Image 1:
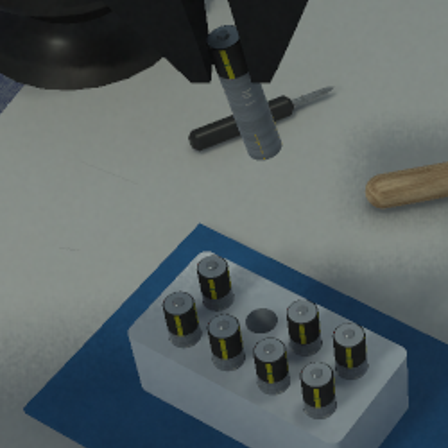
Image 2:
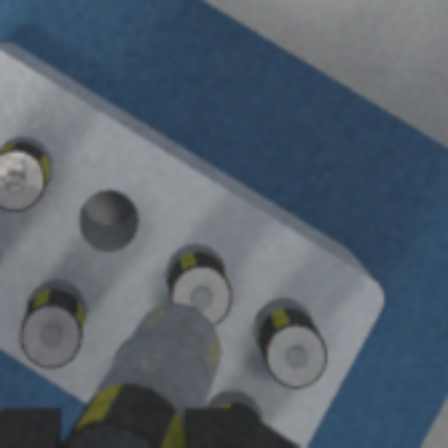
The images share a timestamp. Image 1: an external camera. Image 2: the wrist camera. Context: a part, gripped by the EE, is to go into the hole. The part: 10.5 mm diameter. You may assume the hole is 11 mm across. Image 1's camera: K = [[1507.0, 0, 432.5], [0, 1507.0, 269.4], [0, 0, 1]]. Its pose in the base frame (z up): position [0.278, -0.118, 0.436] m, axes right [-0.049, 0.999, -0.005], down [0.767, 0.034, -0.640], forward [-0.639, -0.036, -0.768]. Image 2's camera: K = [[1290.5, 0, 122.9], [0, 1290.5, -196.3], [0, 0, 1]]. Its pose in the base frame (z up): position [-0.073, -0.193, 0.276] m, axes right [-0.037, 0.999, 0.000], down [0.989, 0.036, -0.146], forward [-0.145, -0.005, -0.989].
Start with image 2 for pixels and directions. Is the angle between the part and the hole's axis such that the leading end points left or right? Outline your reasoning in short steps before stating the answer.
Leading end at (176, 348)
30 mm back along its center line: (136, 432)
If it were straight, that would be at (189, 435)
The difference has a component of 53.6 px left
At about 10.56 px/mm, that's 53.6 / 10.56 = 5.1 mm
Its back end leans asin(5.1 / 30) = 10° that way, so its leading end points right
Final answer: right
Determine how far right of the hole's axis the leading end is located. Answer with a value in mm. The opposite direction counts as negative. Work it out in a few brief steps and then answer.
Leading end at (176, 348), hole at (108, 220)
Gap along the axis ≈ 83.8 mm
Pushed straight in, it lands at (157, 223)
Its miss has a component of 49.0 px right
Scale that way ≈ 5.5 px/mm
Offset = 49.0 / 5.5 = 8.9 mm
Final answer: +8.9
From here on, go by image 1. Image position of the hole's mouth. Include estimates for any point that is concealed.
(261, 320)
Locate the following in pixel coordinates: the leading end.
(265, 148)
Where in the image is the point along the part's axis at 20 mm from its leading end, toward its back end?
(247, 99)
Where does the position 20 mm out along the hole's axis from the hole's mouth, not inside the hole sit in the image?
(255, 283)
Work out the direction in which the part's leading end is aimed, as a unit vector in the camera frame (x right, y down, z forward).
[0.17, 0.64, 0.75]
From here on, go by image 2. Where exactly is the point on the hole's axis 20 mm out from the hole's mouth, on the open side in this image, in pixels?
(107, 241)
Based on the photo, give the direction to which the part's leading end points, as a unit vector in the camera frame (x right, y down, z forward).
[0.17, 0.15, 0.97]
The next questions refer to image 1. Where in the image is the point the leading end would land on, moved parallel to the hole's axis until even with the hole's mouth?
(287, 322)
